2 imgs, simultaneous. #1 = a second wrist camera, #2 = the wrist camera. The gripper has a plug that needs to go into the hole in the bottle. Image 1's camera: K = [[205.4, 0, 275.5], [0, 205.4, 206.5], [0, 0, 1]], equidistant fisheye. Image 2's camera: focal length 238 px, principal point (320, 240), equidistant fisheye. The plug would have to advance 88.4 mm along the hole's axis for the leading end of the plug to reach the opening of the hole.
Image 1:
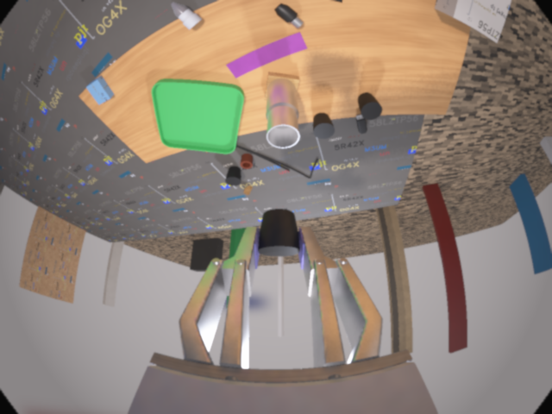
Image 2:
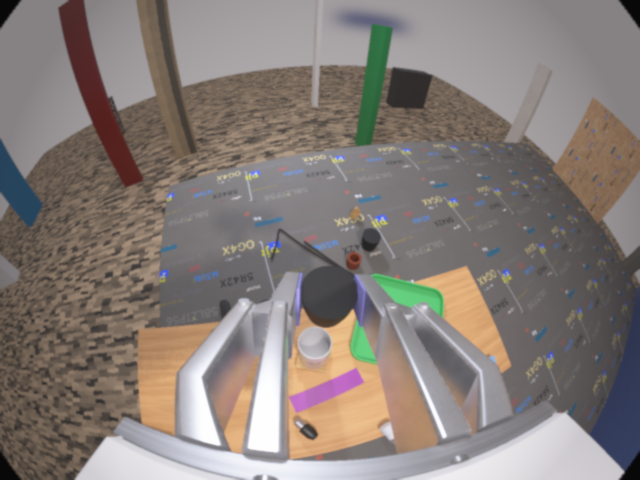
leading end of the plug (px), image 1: (278, 215)
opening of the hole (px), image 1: (283, 137)
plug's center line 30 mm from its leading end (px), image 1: (278, 249)
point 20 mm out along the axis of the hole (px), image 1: (283, 150)
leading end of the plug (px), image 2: (325, 309)
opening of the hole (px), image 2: (315, 342)
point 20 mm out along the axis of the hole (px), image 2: (315, 338)
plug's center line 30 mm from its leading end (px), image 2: (329, 292)
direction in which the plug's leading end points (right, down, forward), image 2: [-0.05, 0.59, 0.81]
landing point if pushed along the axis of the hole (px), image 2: (320, 337)
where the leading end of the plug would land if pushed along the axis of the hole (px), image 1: (278, 141)
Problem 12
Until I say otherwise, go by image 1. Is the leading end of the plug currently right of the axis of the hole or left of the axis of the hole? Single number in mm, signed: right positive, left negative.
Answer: -5.3
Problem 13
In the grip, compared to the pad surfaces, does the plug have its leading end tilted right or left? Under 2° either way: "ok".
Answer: ok
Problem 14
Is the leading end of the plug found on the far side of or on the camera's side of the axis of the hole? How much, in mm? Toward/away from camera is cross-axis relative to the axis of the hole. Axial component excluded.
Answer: far side, 6.1 mm
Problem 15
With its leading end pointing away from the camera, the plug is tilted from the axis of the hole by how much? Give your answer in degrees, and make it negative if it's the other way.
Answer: 0
